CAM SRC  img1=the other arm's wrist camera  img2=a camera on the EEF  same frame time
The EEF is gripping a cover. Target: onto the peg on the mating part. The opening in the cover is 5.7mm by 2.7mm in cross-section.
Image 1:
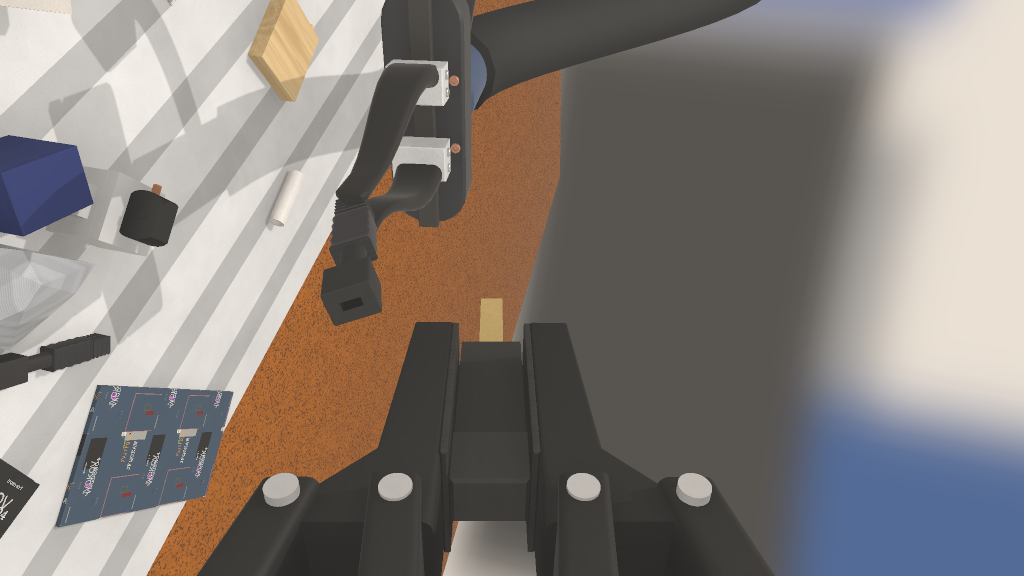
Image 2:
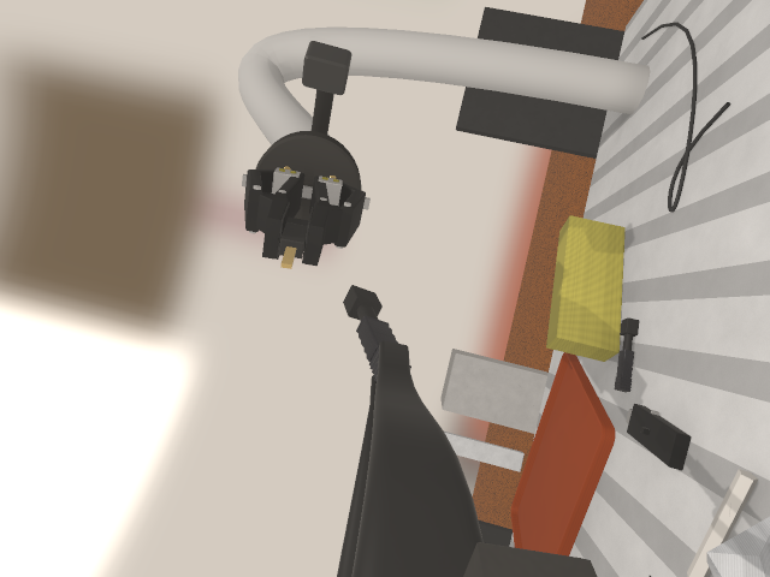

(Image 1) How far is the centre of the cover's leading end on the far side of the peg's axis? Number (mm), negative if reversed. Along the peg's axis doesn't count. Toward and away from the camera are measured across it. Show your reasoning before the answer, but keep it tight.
Image 1: leading end at (351, 304), peg at (491, 302)
Image 2: leading end at (359, 297), peg at (286, 266)
Let g be the gap along the axis, d the offset away from image 1's camera, and s the offset to the right in image 1
s ≈ -34.4 mm
In image 1 it looks -0.8 mm out along the axis: 0.51 g - 0.84 d - 0.18 s = -0.8
In image 2 it looks 5.1 mm out along the axis: 0.4 g + 0.87 d + 0.31 s = 5.1
Solving: g = 9.2 mm, d = 13.9 mm
Answer: 13.9
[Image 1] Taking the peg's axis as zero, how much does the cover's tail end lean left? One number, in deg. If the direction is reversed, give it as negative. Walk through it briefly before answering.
Leading end at (351, 304)
50 mm back along its center line: (354, 223)
If it were straight, that would be at (380, 226)
The difference has a component of 26.1 px left
At about 3.12 px/mm, that's 26.1 / 3.12 = 8.4 mm
Its tail end leans asin(8.4 / 50) = 10° that way, so its leading end points right
Answer: 10
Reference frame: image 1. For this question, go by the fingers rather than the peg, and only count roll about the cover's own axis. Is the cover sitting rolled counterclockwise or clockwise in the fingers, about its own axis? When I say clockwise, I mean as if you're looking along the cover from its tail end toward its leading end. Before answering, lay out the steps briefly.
Across its leading end, its midline runs from (327, 311) to (376, 296)
Square in the fingers, that would run from (325, 306) to (377, 302)
So it's rolled about 15° clockwise
Answer: clockwise
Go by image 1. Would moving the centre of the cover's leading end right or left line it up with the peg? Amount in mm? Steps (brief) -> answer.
Leading end at (351, 304), peg at (491, 302)
Gap along the axis ≈ 9.1 mm
Pushed straight on, it lands at (344, 323)
Its miss has a component of 140.3 px left
Scale that way ≈ 4.08 px/mm
Offset = 140.3 / 4.08 = 34.4 mm
Answer: right, 34.4 mm
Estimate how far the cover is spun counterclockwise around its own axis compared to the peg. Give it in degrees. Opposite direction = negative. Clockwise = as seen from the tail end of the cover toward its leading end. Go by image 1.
-15
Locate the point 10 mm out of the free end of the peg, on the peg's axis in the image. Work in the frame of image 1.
(491, 282)
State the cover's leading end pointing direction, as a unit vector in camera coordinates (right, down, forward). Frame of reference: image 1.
[0.19, 0.50, -0.84]
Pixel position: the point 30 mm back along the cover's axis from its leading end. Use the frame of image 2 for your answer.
(373, 329)
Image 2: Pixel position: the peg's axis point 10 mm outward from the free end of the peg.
(283, 274)
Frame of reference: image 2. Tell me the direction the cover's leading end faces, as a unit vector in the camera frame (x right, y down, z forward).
[-0.25, -0.41, 0.88]
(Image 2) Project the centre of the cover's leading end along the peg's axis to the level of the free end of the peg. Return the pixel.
(358, 289)
